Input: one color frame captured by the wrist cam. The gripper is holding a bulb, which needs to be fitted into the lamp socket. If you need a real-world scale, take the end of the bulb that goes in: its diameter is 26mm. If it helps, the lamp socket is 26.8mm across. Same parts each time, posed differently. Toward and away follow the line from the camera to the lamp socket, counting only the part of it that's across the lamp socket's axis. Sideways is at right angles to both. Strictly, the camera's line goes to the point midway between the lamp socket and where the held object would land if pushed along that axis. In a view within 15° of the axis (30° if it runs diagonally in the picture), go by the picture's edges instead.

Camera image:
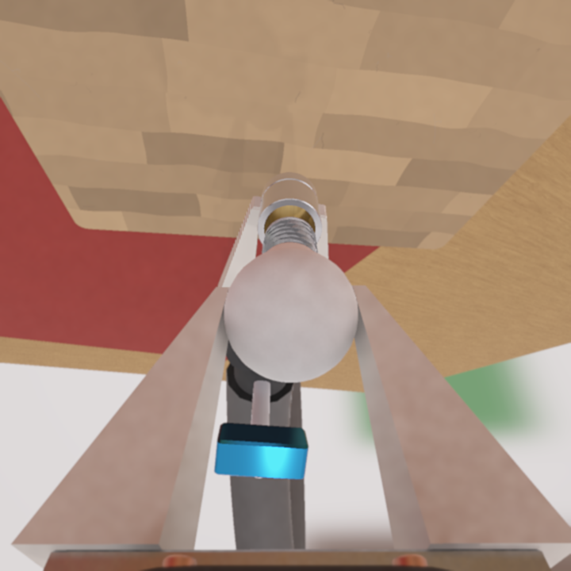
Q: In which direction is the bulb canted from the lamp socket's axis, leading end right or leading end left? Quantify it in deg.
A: 0°
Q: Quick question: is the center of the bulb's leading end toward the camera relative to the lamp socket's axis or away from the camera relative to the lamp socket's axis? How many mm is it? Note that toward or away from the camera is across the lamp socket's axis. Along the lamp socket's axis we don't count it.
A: 0.0 mm
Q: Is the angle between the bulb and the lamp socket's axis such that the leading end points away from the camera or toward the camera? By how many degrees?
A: 0°
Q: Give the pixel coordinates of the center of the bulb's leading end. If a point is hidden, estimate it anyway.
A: (289, 239)
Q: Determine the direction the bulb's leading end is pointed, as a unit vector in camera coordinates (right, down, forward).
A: [0.00, -0.59, 0.81]
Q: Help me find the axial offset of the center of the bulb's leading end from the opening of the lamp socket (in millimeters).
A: 10.3 mm

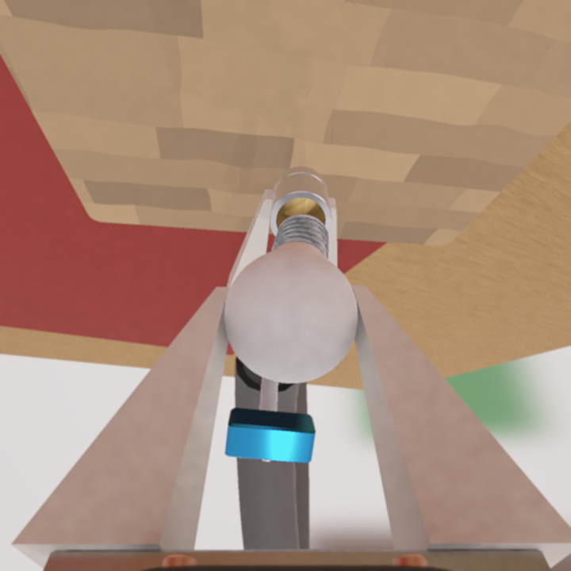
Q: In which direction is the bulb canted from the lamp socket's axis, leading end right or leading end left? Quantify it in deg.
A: right, 5°
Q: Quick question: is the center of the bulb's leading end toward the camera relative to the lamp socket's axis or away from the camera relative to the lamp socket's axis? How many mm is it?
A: toward, 1.8 mm
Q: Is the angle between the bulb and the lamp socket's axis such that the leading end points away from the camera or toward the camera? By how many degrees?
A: toward, 2°
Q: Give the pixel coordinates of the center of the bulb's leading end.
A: (302, 236)
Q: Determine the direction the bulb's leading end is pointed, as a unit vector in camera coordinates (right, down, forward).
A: [0.12, -0.62, 0.77]
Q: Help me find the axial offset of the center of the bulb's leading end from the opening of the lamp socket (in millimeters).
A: 19.9 mm

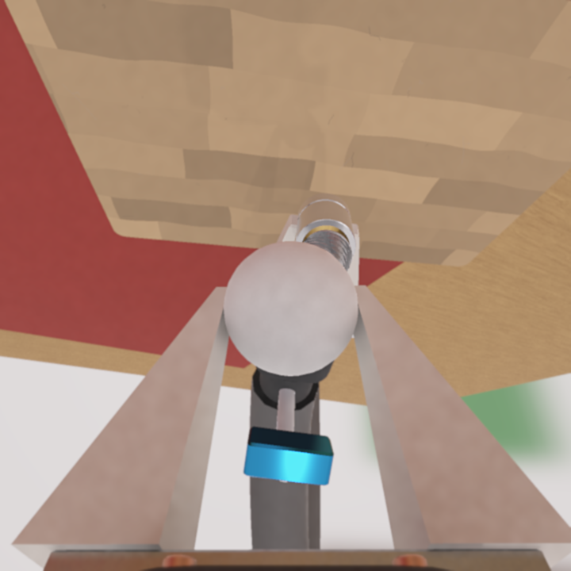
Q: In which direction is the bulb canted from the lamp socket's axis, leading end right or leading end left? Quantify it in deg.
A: right, 15°
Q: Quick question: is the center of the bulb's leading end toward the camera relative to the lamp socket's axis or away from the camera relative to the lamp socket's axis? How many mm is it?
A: toward, 7.0 mm
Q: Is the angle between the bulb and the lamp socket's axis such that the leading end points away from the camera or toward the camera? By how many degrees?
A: away, 9°
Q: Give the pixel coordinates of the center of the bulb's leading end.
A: (327, 253)
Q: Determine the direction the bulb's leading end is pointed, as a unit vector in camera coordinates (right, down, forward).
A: [0.34, -0.43, 0.84]
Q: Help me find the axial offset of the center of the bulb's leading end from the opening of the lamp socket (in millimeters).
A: 19.2 mm

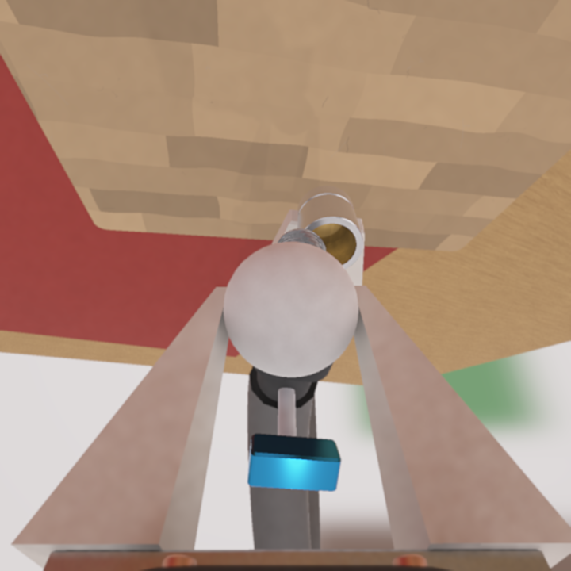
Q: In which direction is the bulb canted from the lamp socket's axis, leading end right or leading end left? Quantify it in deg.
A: right, 3°
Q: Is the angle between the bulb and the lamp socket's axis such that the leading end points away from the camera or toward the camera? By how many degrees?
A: away, 11°
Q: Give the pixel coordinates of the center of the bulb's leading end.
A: (300, 251)
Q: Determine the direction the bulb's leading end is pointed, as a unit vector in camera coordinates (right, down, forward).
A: [0.10, -0.45, 0.88]
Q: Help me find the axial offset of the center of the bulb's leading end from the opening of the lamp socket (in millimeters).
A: 4.2 mm

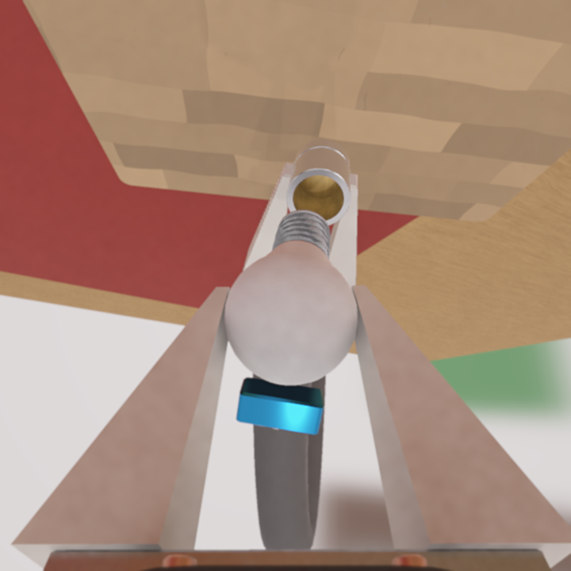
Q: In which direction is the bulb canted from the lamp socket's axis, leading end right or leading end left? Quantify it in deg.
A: 0°
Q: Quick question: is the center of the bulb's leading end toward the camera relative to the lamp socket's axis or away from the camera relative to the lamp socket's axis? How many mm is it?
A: away, 5.0 mm
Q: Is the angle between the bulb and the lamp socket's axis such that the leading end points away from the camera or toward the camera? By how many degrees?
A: 0°
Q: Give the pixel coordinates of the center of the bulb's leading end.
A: (303, 231)
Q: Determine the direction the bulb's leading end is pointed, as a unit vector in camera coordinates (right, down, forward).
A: [0.12, -0.67, 0.73]
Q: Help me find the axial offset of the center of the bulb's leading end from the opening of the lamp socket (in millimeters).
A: 23.5 mm

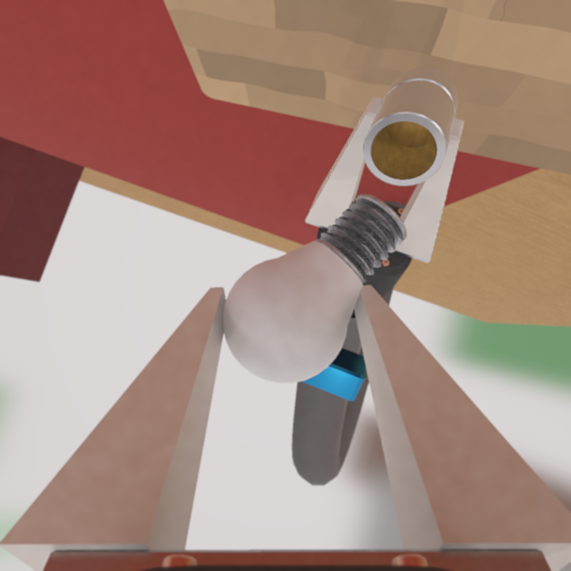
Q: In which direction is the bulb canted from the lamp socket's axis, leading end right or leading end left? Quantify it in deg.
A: right, 23°
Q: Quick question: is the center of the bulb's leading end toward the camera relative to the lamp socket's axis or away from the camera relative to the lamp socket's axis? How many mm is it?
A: away, 9.6 mm
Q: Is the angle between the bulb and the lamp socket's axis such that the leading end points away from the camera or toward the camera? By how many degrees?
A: toward, 25°
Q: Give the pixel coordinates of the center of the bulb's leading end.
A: (382, 216)
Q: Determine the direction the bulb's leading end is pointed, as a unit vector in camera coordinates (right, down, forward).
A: [0.69, -0.72, 0.04]
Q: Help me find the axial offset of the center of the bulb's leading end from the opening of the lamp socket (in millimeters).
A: 29.6 mm

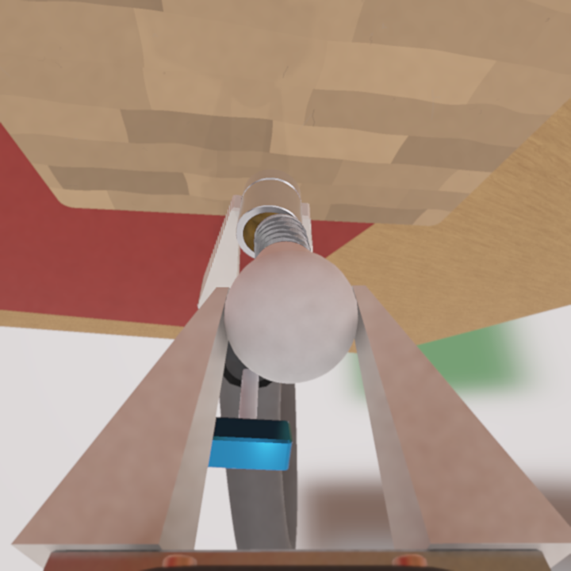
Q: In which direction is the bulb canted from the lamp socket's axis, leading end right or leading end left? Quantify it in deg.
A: left, 4°
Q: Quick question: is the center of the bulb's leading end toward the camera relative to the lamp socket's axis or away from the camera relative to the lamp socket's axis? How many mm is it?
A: toward, 1.8 mm
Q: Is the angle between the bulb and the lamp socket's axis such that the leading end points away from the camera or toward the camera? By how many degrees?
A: away, 4°
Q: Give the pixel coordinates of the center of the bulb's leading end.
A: (280, 236)
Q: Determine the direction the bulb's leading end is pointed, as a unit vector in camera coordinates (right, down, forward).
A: [-0.08, -0.63, 0.78]
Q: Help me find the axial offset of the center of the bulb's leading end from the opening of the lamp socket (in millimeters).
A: 2.7 mm

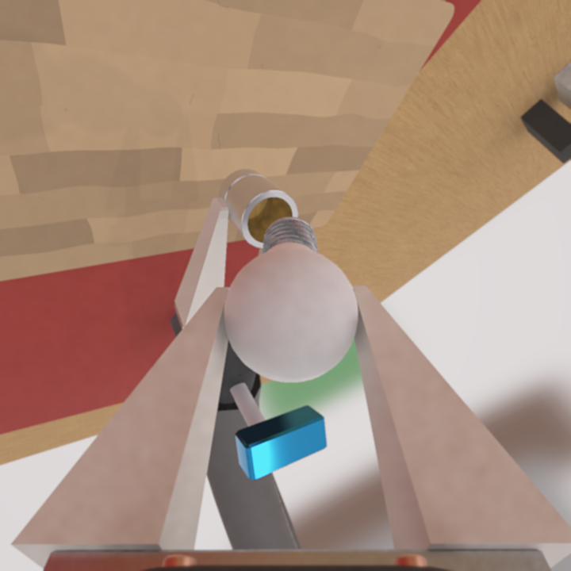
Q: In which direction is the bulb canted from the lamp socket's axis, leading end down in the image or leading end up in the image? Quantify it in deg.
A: up, 20°
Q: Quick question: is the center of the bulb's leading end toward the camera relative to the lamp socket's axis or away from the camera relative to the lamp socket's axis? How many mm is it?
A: 0.0 mm
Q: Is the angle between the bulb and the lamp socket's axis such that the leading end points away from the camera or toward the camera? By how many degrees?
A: away, 18°
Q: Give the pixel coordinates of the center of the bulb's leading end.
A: (289, 239)
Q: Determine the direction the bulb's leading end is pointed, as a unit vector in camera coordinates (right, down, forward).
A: [0.00, -0.59, 0.81]
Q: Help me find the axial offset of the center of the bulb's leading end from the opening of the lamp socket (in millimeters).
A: 23.0 mm
